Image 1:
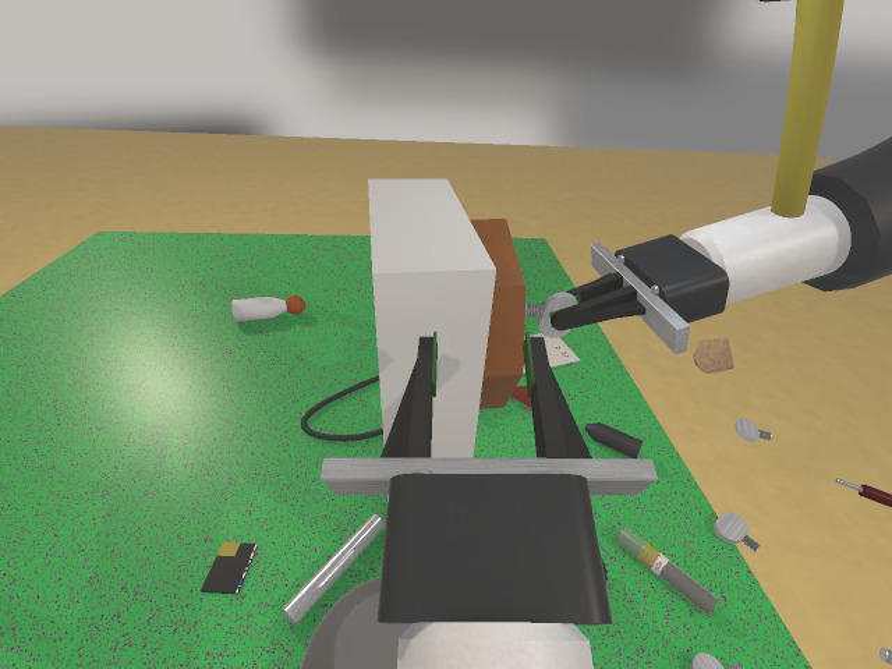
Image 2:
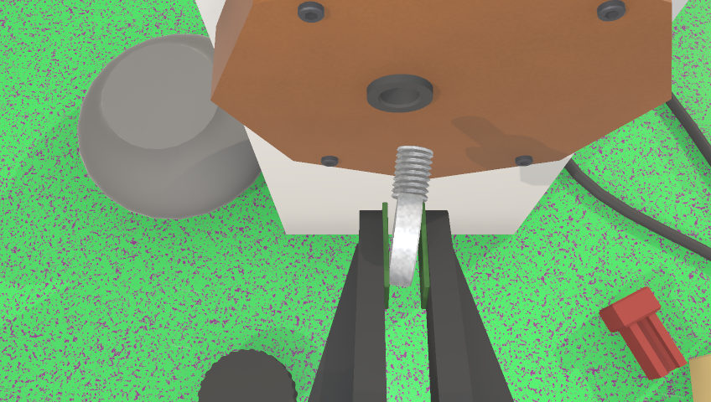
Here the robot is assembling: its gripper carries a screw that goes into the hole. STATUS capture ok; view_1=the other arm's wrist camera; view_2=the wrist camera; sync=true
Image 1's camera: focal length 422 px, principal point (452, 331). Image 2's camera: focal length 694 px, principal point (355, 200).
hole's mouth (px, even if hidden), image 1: (503, 313)
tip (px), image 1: (523, 309)
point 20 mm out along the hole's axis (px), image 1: (539, 311)
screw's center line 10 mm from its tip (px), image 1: (541, 312)
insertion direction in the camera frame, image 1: [-0.98, 0.06, -0.17]
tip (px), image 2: (415, 149)
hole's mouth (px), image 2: (399, 98)
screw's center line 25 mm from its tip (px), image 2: (400, 266)
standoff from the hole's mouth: 1.21 cm
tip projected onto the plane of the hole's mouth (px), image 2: (414, 98)
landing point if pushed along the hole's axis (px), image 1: (501, 310)
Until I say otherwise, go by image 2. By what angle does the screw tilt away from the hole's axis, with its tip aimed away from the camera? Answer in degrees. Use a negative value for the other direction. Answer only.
-10
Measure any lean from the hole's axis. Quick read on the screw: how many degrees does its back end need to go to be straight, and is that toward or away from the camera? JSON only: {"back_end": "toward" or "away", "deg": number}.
{"back_end": "toward", "deg": 10}
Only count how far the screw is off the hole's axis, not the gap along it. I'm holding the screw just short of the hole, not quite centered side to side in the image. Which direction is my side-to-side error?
Rightward.
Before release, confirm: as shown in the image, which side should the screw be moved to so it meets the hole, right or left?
Left
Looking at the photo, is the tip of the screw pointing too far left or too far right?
It's pointing too far right.
